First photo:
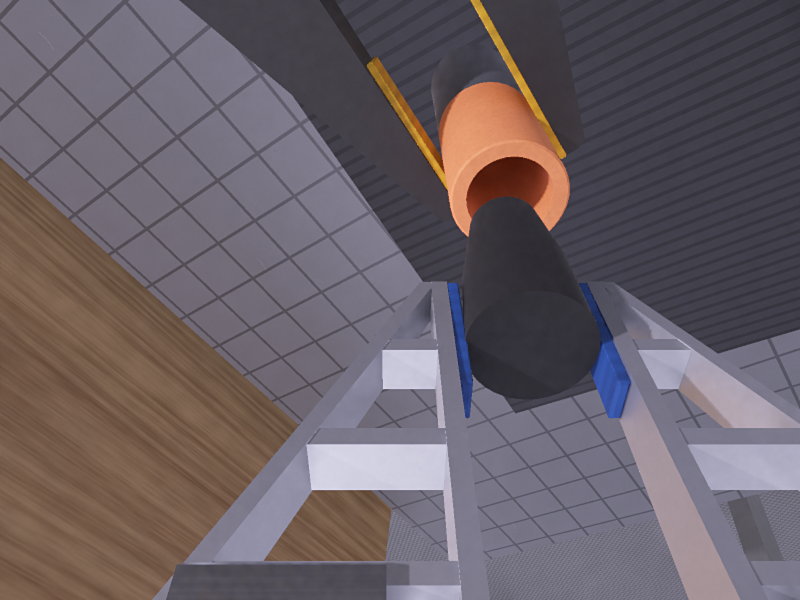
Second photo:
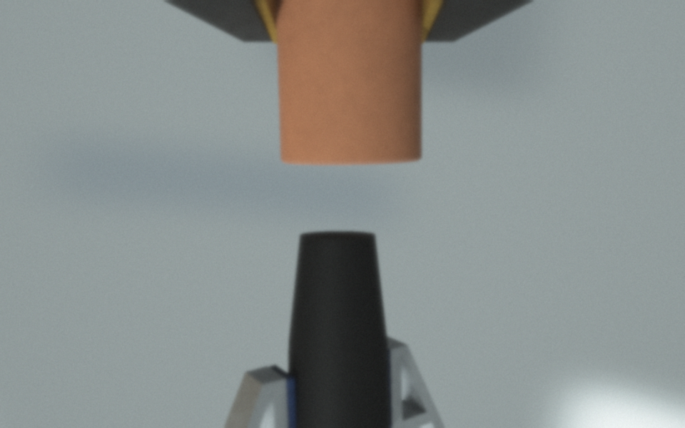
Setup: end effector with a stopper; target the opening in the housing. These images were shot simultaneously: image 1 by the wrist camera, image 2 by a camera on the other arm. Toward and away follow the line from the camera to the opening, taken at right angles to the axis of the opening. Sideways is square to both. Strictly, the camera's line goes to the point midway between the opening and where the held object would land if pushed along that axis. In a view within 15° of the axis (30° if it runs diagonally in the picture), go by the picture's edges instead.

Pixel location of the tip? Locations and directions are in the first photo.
(504, 229)
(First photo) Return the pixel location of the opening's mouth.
(509, 197)
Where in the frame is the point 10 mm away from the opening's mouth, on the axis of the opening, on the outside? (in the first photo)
(518, 223)
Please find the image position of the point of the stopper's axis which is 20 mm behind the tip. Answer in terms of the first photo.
(518, 290)
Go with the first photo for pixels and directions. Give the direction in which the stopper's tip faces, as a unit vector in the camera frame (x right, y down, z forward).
[0.05, -0.53, 0.85]
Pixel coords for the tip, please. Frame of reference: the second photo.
(337, 234)
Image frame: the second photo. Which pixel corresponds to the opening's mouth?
(351, 160)
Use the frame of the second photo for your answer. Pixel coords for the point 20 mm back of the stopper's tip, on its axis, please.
(338, 359)
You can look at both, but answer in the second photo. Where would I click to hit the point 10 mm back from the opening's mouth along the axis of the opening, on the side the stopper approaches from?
(352, 223)
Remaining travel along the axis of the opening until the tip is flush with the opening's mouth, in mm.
11.5 mm
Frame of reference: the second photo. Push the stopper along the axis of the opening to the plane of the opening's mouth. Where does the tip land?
(336, 161)
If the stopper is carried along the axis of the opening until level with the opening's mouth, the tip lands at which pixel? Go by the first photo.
(495, 199)
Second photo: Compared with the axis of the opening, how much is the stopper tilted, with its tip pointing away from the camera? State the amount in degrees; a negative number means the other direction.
4
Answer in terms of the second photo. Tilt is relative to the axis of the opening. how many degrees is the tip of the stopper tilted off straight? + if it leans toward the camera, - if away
-4°
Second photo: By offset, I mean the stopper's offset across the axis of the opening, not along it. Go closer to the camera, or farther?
Farther.
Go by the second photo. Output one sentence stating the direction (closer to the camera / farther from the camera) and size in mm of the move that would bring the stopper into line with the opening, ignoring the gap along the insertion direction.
Move it 1.3 mm farther from the camera.
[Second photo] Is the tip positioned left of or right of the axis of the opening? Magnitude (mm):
2.3 mm left
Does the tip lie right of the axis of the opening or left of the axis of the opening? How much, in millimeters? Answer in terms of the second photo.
2.3 mm left
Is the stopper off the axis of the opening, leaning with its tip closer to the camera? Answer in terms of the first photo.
no
